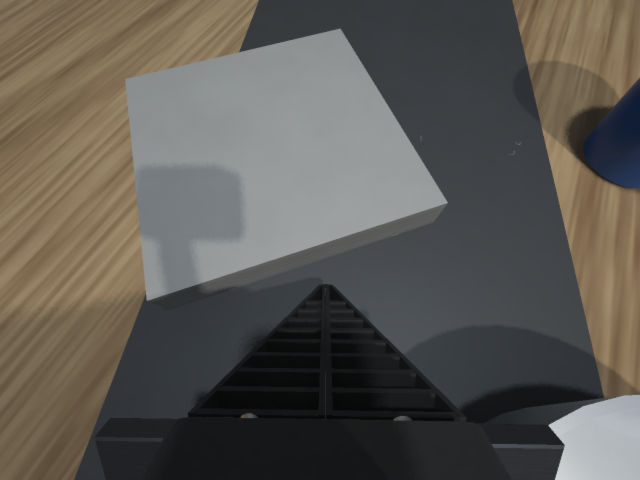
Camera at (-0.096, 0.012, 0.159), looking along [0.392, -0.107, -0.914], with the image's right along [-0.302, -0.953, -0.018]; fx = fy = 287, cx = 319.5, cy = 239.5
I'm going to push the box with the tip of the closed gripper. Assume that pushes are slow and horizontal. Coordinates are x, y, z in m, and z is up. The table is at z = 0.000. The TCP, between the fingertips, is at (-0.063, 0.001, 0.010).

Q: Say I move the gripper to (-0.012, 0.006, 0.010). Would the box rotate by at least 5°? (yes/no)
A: no

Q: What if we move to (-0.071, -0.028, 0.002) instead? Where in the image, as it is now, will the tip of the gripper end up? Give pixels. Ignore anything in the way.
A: (380, 296)
